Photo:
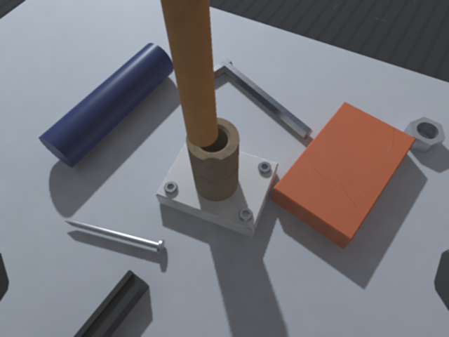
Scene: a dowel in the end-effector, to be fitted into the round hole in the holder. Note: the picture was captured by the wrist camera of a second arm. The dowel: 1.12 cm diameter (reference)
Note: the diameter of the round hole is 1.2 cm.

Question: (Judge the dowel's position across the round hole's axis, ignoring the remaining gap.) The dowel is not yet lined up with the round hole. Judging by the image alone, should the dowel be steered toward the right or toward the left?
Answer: Toward the right
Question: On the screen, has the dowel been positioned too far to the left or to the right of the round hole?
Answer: It has been positioned too far to the left.
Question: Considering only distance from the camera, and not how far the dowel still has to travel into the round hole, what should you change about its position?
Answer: Move it farther from the camera
